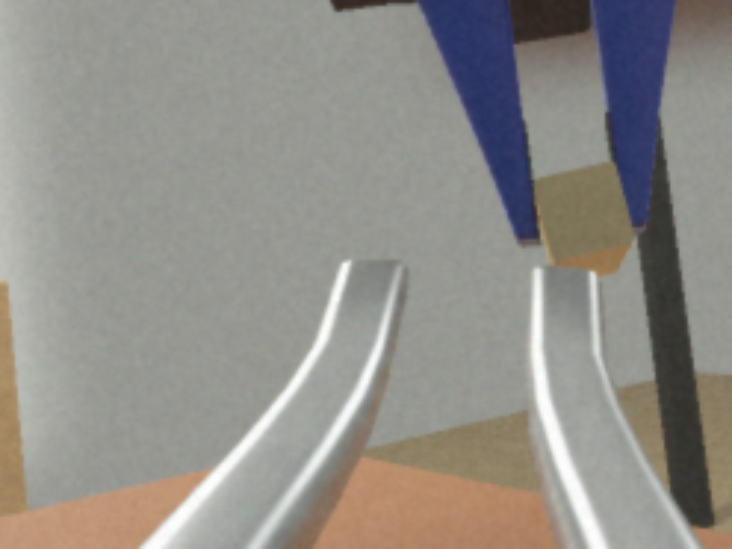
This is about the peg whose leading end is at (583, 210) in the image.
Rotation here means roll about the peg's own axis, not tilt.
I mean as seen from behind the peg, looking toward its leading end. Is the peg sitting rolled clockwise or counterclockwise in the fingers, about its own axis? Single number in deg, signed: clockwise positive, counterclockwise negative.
7
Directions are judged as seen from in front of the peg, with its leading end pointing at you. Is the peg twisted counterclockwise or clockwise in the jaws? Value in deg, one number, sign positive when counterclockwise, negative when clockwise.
7
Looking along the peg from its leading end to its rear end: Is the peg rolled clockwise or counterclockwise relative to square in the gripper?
Counterclockwise
